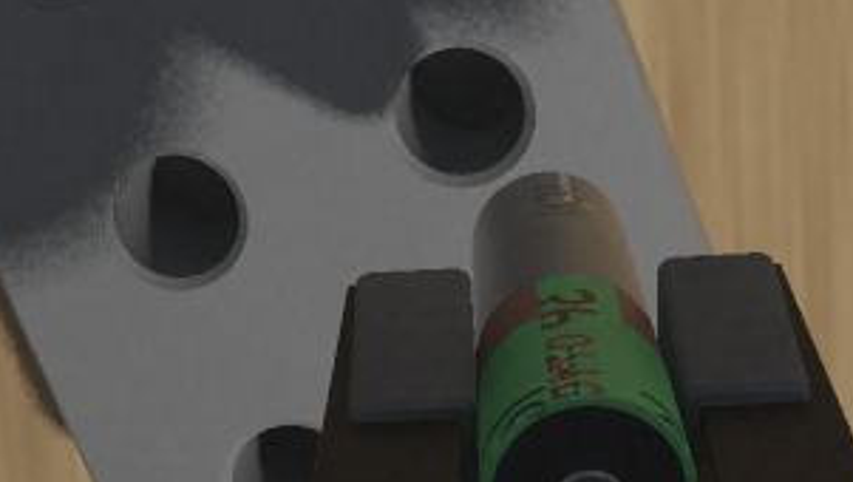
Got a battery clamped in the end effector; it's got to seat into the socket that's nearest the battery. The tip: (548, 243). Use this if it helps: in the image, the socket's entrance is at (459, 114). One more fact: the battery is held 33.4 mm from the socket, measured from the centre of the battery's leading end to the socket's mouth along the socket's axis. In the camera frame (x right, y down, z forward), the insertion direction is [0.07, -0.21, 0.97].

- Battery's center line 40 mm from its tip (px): (578, 431)
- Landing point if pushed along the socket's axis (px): (551, 153)
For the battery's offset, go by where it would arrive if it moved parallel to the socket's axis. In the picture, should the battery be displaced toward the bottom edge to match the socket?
No
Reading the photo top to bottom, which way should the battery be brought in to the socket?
Toward the top
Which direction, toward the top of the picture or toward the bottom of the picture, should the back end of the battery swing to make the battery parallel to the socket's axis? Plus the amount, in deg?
Up, 2°
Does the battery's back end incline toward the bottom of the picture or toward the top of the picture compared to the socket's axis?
Down
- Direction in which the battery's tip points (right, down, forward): [0.01, -0.24, 0.97]
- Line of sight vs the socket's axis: 14°
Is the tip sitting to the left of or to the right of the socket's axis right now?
Right
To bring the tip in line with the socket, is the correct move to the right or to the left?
Left
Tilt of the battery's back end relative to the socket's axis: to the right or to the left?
Right
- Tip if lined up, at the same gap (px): (438, 197)
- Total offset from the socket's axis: 11.2 mm
